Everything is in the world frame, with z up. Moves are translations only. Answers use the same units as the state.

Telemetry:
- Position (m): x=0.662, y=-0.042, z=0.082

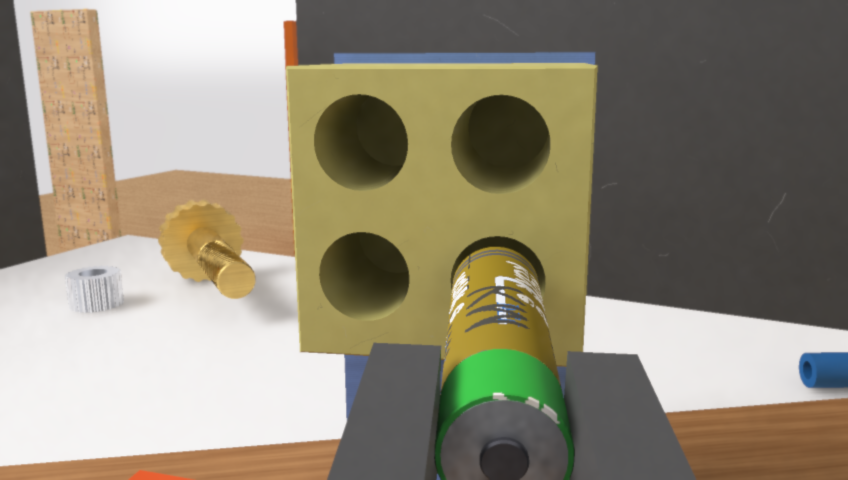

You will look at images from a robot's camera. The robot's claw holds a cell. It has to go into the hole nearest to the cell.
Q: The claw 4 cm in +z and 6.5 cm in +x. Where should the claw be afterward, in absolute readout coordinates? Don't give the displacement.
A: x=0.727, y=-0.042, z=0.122
